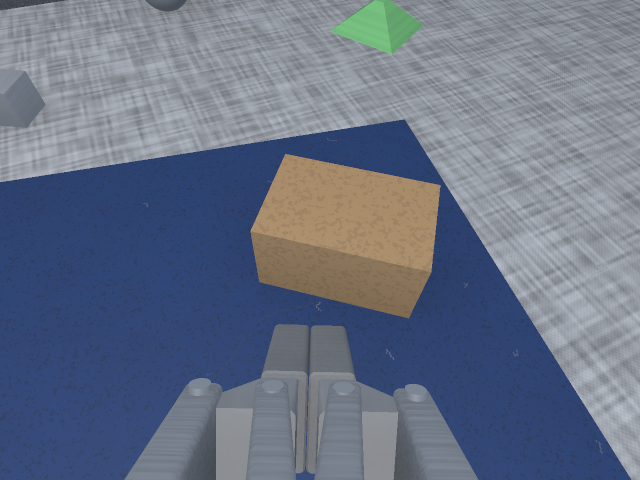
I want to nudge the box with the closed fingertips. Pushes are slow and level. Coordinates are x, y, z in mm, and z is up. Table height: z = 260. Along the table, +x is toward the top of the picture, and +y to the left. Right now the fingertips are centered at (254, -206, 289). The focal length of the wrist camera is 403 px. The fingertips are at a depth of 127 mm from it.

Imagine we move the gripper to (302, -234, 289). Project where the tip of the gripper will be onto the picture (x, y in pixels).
(383, 240)

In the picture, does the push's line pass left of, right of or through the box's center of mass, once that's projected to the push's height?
Right of it

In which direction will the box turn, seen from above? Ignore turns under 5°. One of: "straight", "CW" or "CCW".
CCW

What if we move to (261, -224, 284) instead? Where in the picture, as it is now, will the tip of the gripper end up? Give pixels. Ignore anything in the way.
(363, 347)

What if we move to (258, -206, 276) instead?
(308, 365)

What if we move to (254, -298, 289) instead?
(595, 368)

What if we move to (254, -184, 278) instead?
(243, 375)
